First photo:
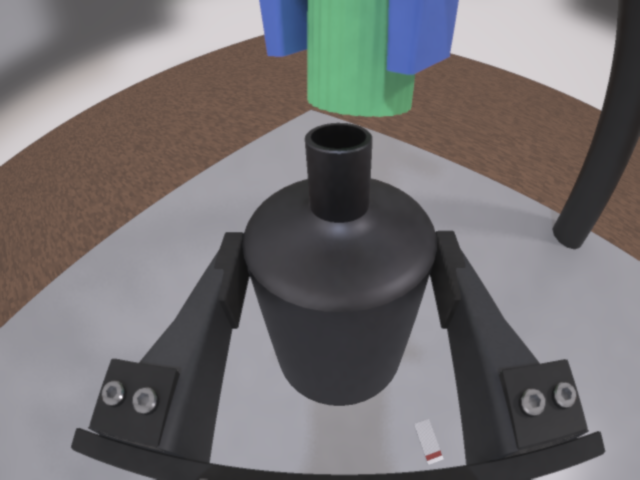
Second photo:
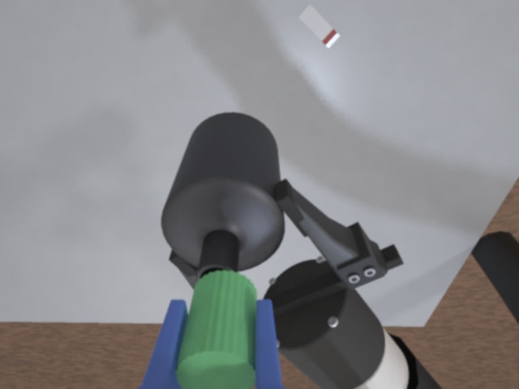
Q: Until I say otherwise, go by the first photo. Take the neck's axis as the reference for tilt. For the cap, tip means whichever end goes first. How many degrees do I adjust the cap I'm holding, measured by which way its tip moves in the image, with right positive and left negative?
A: 3°
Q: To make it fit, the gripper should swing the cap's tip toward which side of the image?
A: Right
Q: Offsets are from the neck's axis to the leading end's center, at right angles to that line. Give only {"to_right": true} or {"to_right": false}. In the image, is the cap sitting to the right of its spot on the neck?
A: {"to_right": true}
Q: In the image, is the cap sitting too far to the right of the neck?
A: Yes
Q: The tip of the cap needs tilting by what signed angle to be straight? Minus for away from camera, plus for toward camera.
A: -5°
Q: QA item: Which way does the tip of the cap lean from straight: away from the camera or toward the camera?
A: The tip leans 5° toward the camera.
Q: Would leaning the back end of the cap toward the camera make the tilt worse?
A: No
